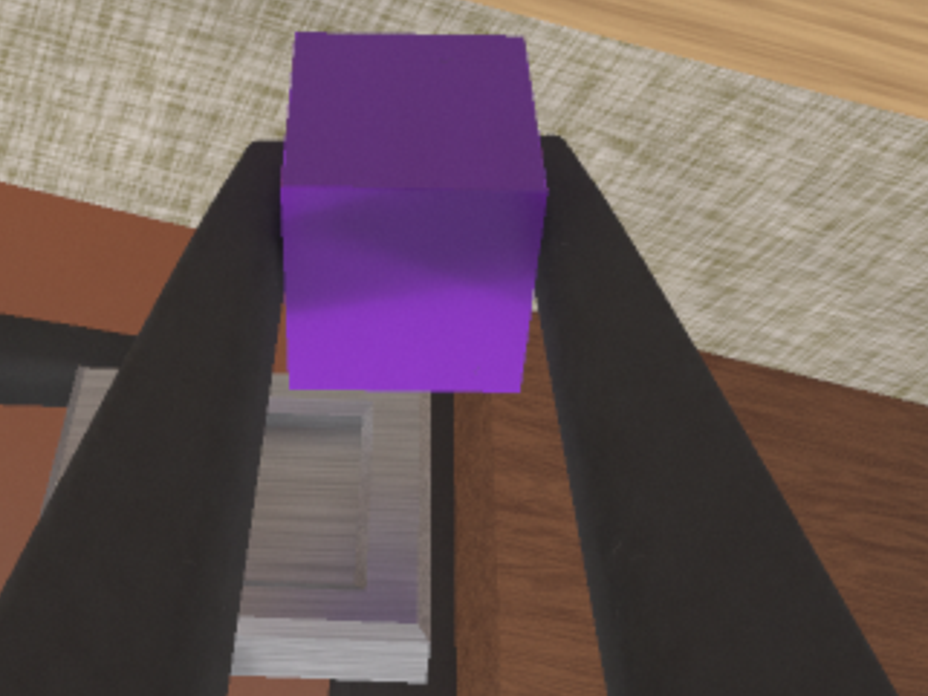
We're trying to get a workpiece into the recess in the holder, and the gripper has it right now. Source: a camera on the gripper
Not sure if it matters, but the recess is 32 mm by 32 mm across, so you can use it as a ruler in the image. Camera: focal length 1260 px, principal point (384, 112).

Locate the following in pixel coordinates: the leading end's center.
(403, 305)
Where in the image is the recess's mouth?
(264, 485)
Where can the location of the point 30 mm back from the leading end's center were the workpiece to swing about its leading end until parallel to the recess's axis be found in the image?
(411, 155)
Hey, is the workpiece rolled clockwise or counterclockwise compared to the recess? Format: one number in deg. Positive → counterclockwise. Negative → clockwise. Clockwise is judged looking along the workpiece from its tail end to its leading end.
2
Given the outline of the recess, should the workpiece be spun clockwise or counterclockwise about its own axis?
Clockwise
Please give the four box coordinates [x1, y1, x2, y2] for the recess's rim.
[154, 402, 362, 578]
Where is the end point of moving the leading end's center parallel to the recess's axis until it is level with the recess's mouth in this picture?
(393, 489)
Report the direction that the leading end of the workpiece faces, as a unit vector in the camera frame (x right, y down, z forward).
[-0.02, 0.77, 0.63]
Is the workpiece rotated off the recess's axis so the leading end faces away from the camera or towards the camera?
Towards
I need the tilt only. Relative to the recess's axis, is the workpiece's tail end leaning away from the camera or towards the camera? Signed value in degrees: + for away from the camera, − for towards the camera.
3
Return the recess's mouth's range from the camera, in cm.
22.4 cm
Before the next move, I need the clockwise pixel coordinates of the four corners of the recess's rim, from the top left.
(183, 402), (362, 409), (354, 578), (154, 570)
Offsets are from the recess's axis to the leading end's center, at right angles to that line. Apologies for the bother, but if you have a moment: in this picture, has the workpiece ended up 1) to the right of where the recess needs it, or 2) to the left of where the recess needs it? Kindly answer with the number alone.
1
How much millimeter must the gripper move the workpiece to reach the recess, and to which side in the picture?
22 mm to the left
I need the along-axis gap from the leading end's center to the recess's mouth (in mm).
49 mm
